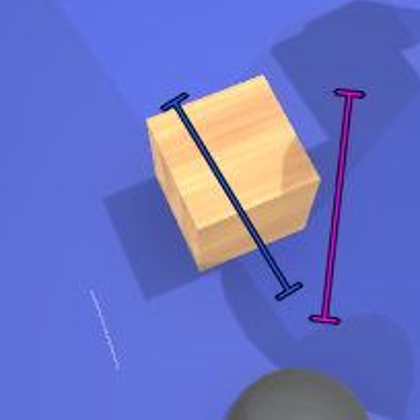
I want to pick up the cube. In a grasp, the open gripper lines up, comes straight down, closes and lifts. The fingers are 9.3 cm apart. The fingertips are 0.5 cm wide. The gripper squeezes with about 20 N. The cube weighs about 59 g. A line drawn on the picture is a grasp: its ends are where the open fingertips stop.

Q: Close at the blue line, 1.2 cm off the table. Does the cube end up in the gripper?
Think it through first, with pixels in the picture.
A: Open fingertips: (174, 101) and (289, 291)
Way in: clear.
The fingers overlap it by 3.4 cm from their tips.
Width at the pads: 4.5 cm
Once gripped, the pads press on it about 5° from head-on.
Weight: about 59 g
Center of mass: (230, 177), 0.1 cm horizontally from the middle of where it's gripped
The pads can hold that.
Answer: Yes
